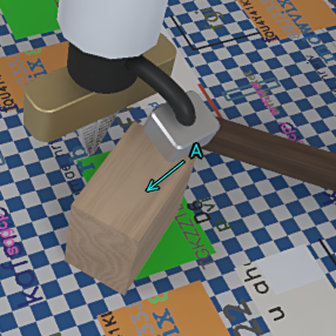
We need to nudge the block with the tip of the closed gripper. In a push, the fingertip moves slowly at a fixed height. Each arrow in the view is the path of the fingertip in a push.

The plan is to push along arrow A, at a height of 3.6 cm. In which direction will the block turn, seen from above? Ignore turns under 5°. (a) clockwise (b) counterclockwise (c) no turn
c
